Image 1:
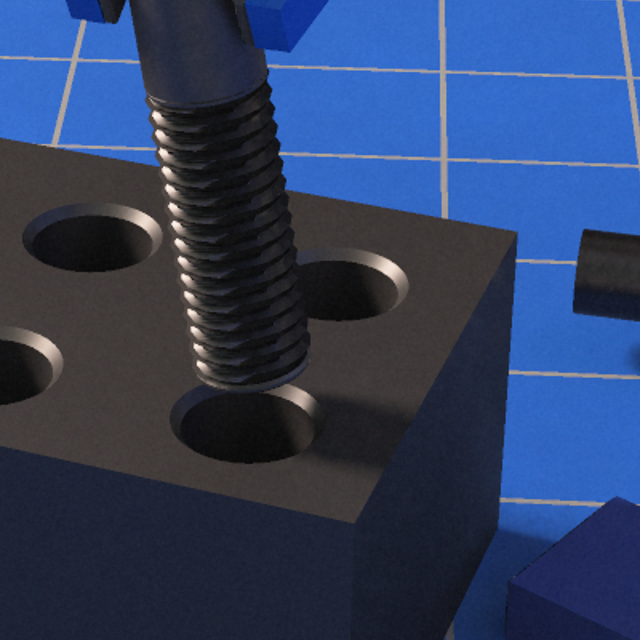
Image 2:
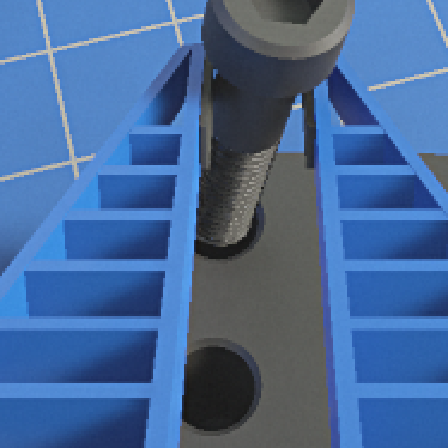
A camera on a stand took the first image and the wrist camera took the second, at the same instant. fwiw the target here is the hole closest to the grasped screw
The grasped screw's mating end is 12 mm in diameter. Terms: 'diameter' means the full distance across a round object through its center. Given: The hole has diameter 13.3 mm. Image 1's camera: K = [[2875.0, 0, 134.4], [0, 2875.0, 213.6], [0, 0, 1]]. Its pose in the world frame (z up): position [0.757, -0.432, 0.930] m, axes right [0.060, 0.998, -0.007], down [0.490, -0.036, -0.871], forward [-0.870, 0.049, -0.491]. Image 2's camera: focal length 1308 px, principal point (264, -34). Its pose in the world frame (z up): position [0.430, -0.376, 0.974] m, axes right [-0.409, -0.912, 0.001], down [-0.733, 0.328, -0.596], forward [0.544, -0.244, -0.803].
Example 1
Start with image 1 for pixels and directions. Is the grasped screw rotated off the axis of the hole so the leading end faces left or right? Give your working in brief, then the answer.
Leading end at (253, 365)
30 mm back along its center line: (207, 89)
If it were straight, that would be at (257, 92)
The difference has a component of 50.5 px left
At about 10.73 px/mm, that's 50.5 / 10.73 = 4.7 mm
Its upper end leans asin(4.7 / 30) = 9° that way, so its leading end points right
=> right
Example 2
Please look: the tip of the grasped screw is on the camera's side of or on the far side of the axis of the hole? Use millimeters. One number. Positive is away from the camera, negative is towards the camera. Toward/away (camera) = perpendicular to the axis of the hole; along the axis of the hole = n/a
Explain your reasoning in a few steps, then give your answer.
Image 1: leading end at (253, 365), hole at (247, 419)
Image 2: leading end at (217, 213), hole at (218, 219)
Let g be the gap along the axis, d the offset away from image 1's camera, and s the offset to the right in image 1
s ≈ 0.5 mm
In image 1 it looks 5.3 mm out along the axis: 0.83 g + 0.55 d = 5.3
In image 2 it looks 1.0 mm out along the axis: 0.43 g - 0.88 d - 0.21 s = 1.0
Solving: g = 5.5 mm, d = 1.4 mm
=> +1.4
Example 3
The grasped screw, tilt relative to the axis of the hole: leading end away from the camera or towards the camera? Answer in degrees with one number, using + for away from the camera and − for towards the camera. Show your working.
If it were straight, the grasped screw would be seen about 58° from end-on
It's seen about 61° from end-on
Its upper end leans 61 - 58 = 3° away from the camera, so its leading end points towards the camera
=> -3
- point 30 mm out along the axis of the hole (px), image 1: (251, 151)
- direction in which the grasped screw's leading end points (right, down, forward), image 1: [0.16, 0.88, 0.44]
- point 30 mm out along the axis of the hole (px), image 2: (213, 131)
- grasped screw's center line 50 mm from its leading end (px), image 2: (267, 47)
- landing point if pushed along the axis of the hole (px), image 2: (218, 228)
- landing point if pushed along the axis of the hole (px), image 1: (253, 411)
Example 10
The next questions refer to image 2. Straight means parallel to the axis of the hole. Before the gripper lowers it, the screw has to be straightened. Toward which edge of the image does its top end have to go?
Left
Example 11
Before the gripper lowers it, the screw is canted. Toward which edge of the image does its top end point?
Right
